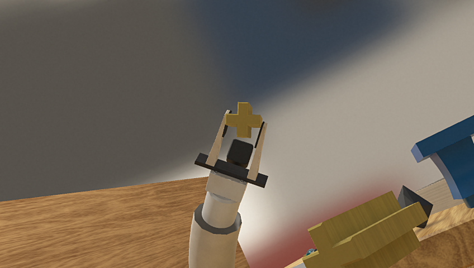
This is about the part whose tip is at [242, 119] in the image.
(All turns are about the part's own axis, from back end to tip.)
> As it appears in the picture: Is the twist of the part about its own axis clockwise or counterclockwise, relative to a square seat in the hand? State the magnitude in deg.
Counterclockwise, 16.5°
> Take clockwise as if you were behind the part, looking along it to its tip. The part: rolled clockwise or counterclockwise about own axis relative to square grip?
Clockwise
